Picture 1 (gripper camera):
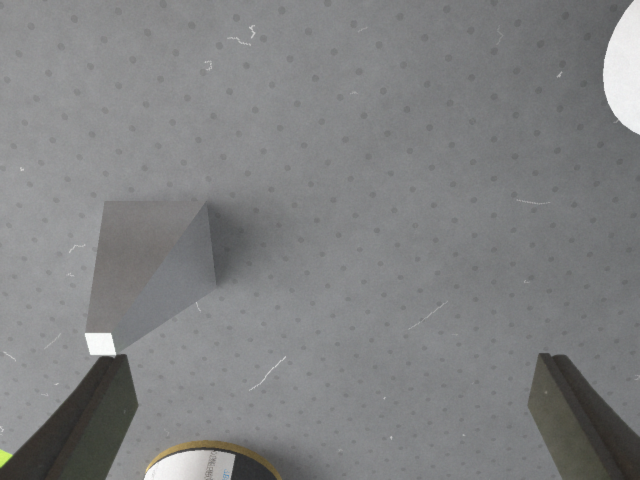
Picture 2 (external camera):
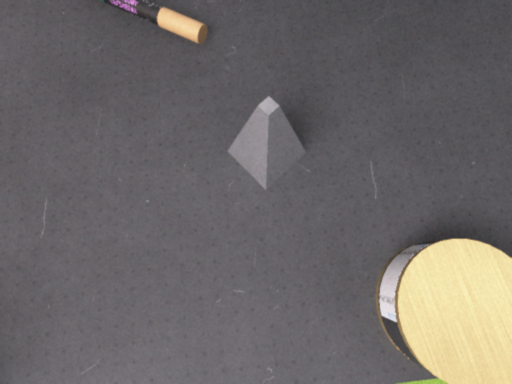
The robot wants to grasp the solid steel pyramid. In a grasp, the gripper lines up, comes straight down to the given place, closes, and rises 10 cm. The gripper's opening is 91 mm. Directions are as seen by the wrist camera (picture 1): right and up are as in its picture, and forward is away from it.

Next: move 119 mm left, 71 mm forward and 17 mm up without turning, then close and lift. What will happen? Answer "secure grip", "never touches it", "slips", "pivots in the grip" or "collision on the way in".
collision on the way in

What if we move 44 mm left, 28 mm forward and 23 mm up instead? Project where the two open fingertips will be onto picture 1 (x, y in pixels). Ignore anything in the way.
[17, 271] and [335, 269]

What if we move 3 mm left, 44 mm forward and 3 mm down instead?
[175, 351] and [463, 350]

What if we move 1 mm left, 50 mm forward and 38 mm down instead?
[186, 452] and [465, 452]

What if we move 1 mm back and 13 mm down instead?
[133, 438] and [535, 438]

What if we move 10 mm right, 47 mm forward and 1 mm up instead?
[217, 336] and [501, 335]

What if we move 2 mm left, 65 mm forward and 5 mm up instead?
[194, 316] and [450, 315]

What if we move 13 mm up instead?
[133, 324] and [531, 322]
